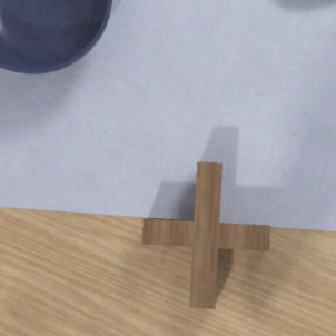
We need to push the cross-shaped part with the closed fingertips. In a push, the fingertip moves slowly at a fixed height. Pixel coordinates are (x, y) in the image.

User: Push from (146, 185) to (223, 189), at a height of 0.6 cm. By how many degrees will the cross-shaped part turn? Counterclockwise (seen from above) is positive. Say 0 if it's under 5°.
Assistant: -30

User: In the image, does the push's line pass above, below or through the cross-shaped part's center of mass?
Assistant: Above it

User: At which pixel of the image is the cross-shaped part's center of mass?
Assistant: (206, 234)

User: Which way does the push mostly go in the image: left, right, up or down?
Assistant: right
